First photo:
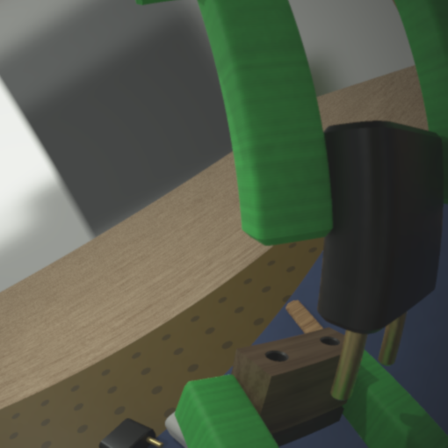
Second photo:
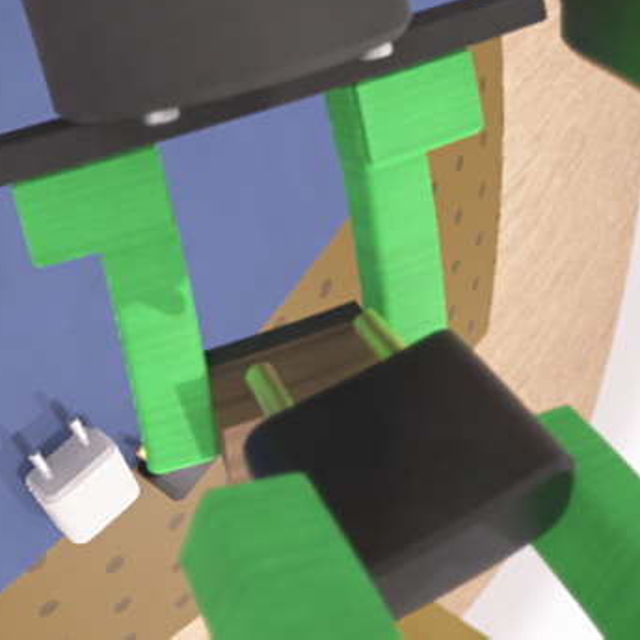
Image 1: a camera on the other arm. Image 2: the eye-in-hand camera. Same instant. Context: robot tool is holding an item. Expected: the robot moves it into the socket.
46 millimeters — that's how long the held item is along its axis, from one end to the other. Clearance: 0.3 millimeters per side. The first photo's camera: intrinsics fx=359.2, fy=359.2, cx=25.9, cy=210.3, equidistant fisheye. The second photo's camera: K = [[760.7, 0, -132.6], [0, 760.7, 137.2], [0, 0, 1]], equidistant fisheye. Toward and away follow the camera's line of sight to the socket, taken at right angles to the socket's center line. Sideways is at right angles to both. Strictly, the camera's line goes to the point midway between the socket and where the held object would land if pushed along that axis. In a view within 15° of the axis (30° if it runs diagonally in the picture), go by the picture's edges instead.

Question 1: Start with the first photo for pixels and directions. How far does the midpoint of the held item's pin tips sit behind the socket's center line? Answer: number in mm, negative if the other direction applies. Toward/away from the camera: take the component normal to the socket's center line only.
-10.9
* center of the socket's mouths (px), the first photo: [305, 348]
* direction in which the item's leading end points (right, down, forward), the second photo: [0.09, -0.31, 0.95]
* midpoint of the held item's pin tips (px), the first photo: [365, 378]
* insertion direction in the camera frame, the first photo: [0.00, 1.00, 0.08]
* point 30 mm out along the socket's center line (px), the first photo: [324, 219]
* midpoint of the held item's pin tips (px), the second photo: [312, 346]
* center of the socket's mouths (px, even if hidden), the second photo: [318, 429]
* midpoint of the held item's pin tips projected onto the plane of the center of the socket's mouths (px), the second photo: [310, 342]
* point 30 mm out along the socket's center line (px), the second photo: [379, 560]
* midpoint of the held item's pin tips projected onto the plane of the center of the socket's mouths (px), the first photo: [363, 382]
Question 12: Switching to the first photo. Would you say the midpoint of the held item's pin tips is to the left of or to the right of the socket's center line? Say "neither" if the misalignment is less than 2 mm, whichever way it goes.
right
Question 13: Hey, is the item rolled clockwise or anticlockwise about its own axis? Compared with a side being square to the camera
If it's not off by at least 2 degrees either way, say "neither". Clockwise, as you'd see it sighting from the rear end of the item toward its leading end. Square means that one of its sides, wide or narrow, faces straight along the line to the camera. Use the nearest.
clockwise
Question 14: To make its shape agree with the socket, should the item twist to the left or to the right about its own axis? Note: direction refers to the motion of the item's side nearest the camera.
left
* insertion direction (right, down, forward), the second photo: [0.14, -0.33, 0.93]
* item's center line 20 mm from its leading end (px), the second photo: [368, 424]
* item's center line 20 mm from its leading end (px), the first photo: [386, 280]
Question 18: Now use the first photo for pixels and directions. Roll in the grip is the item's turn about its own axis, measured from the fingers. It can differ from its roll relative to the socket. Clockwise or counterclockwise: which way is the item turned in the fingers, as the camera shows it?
counterclockwise
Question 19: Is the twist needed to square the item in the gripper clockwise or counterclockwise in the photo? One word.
clockwise
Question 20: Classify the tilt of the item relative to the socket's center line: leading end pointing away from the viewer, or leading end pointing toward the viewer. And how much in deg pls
3 degrees away
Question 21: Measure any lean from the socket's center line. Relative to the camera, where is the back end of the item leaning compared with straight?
Toward the camera
